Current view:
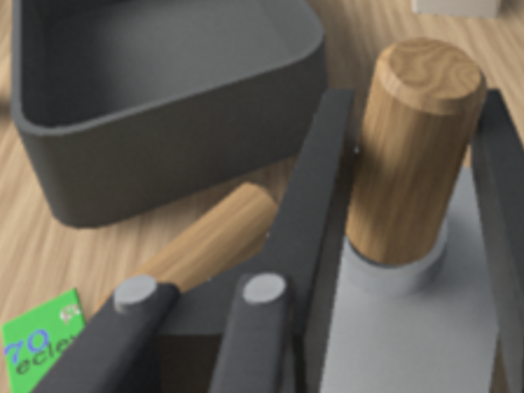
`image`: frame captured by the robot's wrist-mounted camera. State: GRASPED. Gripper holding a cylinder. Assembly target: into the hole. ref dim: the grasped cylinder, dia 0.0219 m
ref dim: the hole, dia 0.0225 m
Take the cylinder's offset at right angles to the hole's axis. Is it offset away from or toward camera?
Toward
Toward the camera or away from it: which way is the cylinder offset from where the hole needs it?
Toward
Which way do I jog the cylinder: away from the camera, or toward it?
away
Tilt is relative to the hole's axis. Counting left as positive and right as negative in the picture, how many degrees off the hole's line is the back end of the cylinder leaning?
-12°
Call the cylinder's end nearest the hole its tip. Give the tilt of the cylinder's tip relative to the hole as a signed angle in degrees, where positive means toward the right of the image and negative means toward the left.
-12°
